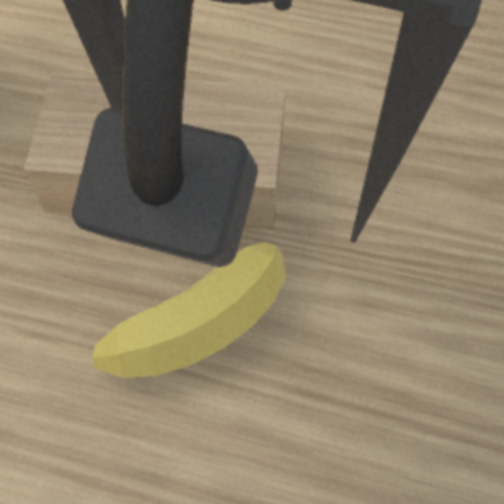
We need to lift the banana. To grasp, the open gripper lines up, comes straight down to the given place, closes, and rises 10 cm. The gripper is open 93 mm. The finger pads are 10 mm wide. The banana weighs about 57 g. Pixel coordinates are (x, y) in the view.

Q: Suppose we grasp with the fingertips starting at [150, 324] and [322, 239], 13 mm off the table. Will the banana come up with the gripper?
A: No
